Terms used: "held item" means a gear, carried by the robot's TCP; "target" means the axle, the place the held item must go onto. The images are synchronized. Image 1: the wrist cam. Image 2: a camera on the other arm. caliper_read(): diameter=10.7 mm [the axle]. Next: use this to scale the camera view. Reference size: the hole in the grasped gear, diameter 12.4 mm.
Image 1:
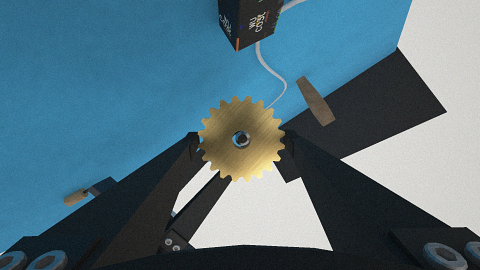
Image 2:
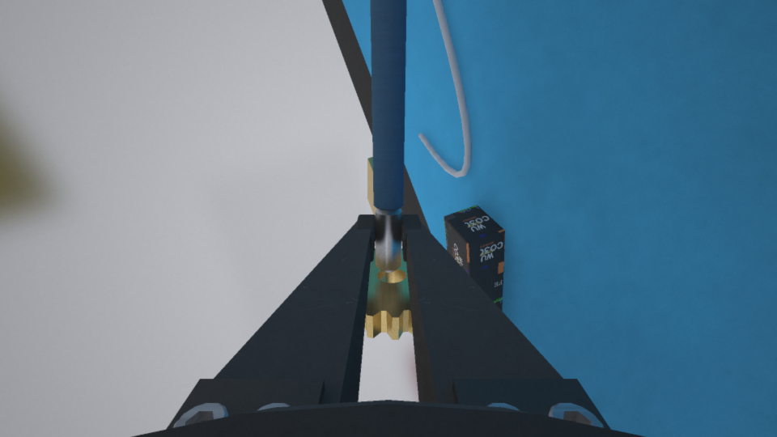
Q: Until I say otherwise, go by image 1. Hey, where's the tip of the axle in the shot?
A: (242, 138)

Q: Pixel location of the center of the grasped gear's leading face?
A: (241, 138)

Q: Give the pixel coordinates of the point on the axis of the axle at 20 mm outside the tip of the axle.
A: (242, 143)

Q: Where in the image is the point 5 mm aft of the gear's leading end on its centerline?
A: (241, 139)

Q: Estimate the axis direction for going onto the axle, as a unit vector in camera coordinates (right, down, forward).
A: [0.00, -0.12, 0.99]

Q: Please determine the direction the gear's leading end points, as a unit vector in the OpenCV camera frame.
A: [0.00, -0.12, 0.99]

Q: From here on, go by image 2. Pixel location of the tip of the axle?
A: (388, 268)

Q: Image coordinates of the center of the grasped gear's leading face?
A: (391, 275)

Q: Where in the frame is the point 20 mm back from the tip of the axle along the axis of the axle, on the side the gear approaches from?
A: (388, 308)

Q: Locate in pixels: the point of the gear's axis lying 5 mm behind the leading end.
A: (391, 285)

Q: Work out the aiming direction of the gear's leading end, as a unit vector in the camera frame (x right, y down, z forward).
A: [0.00, -0.94, -0.35]

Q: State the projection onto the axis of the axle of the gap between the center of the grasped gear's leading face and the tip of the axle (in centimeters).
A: 0.3 cm

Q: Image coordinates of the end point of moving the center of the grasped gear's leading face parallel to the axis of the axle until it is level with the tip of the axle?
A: (391, 268)

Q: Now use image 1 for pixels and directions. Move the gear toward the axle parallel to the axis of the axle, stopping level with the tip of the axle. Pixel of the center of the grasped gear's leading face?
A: (241, 137)

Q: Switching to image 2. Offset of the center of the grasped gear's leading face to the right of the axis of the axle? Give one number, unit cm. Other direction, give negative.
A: 0.1

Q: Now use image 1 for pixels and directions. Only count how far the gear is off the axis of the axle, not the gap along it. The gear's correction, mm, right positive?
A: 1 mm
